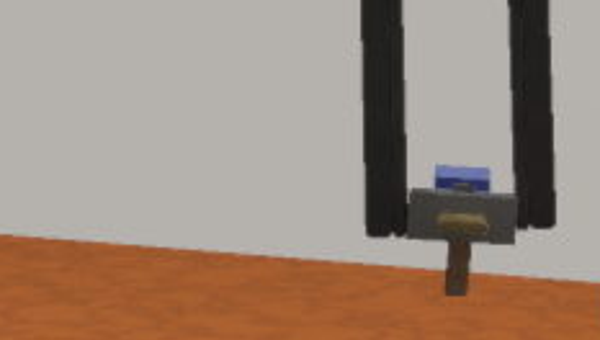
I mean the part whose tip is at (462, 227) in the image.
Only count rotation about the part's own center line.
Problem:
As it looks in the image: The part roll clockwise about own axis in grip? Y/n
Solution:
yes
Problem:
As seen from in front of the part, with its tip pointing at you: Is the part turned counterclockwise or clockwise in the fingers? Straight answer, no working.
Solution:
clockwise
